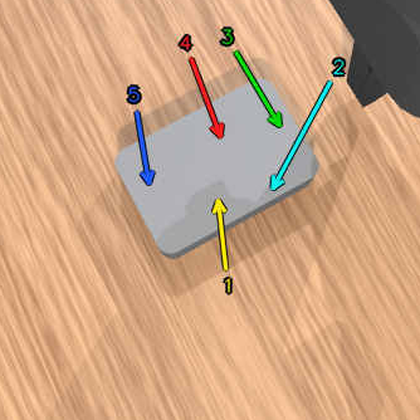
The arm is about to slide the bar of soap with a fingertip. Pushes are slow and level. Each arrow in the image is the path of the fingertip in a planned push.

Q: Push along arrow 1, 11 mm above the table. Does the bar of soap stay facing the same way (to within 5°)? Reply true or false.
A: true
